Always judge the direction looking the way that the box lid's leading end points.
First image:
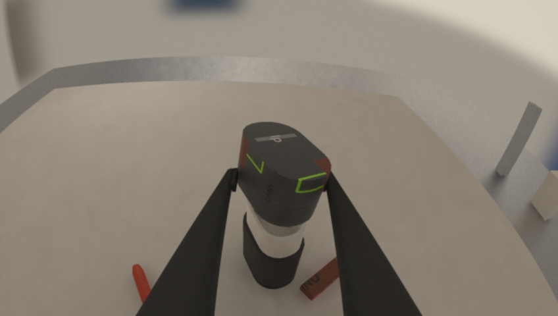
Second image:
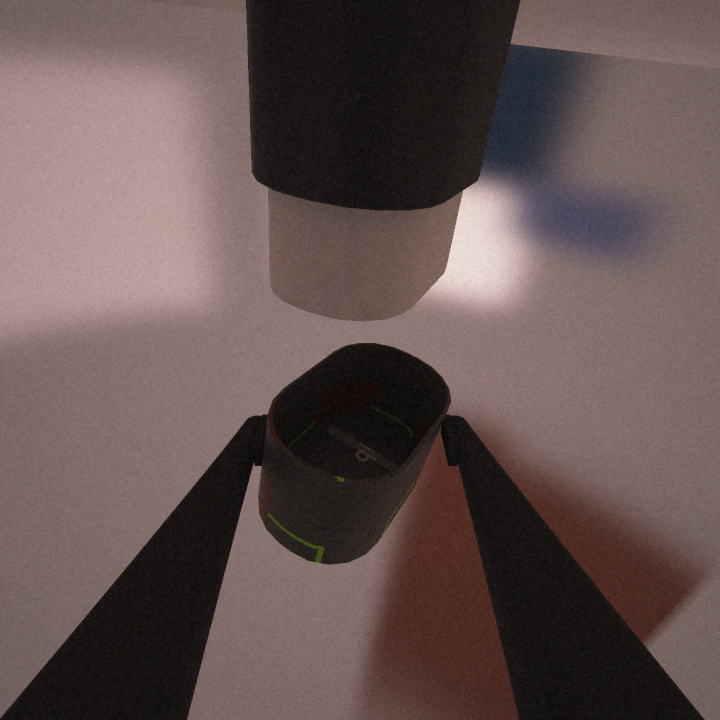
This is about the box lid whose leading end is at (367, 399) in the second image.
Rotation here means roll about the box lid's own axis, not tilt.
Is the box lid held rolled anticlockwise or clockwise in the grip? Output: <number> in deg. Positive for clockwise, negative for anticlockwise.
-31.4
